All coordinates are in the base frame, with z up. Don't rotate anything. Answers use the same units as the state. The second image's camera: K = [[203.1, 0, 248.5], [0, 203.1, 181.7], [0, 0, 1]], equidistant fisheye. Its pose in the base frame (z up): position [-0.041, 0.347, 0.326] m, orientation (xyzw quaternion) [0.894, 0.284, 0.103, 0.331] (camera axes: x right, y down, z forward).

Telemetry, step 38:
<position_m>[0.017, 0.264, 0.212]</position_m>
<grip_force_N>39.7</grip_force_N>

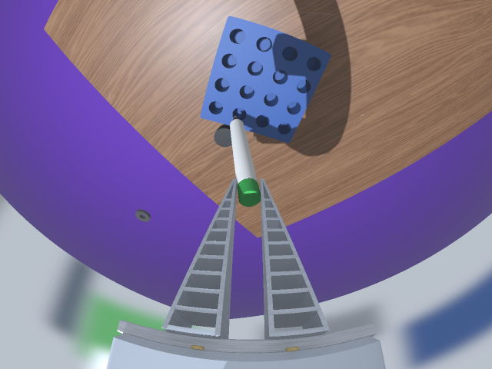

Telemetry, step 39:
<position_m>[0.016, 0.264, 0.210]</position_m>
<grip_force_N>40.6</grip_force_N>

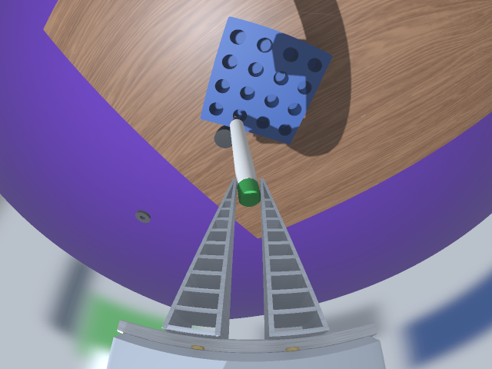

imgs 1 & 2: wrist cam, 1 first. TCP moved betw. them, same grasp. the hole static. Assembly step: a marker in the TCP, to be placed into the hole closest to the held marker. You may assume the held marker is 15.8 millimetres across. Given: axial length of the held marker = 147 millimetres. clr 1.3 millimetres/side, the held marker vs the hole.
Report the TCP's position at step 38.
[0.017, 0.264, 0.212]

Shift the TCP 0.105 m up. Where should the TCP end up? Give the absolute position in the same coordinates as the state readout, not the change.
[0.016, 0.264, 0.315]
